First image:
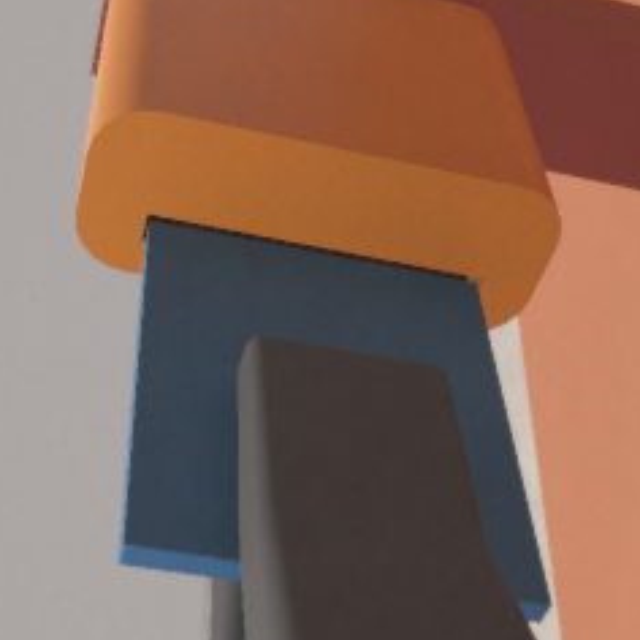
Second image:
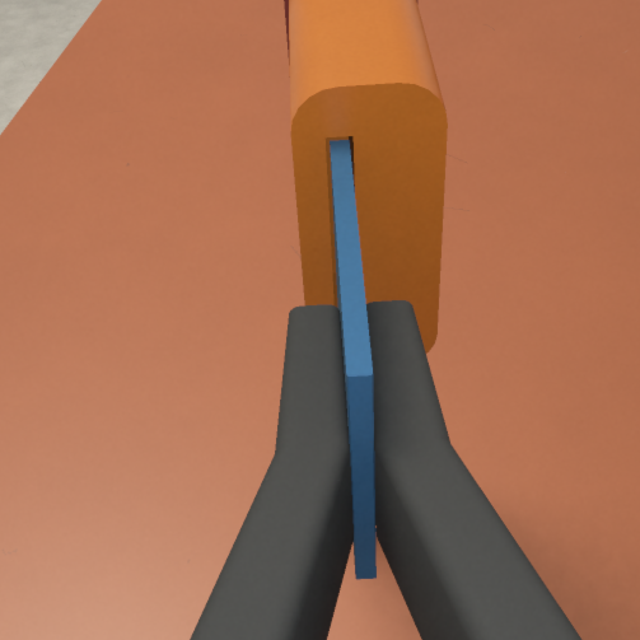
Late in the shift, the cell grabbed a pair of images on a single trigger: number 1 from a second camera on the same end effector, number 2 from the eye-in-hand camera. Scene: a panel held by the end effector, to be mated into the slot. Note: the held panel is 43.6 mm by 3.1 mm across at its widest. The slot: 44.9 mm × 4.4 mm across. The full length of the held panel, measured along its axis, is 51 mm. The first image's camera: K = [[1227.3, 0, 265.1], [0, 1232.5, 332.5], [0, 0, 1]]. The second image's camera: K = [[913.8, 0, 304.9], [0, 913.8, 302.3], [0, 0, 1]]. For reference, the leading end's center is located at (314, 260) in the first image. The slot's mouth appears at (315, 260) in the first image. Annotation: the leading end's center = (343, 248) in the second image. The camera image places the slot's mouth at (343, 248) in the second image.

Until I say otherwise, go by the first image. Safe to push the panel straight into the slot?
Yes. It's lined up and straight, so slide it straight in.
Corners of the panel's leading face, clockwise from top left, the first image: (149, 219), (476, 282), (468, 299), (145, 238)
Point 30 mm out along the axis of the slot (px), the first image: (330, 429)
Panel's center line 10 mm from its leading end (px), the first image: (318, 311)
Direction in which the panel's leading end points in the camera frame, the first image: [-0.02, -0.67, 0.75]
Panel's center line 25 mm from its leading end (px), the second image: (352, 349)
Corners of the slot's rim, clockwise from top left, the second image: (325, 137), (353, 136), (359, 340), (336, 342)
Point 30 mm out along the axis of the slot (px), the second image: (354, 374)
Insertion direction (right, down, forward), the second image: [-0.02, -0.67, 0.75]
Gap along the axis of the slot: 0.2 mm
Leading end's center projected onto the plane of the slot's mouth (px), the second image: (343, 247)
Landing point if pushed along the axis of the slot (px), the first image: (313, 260)
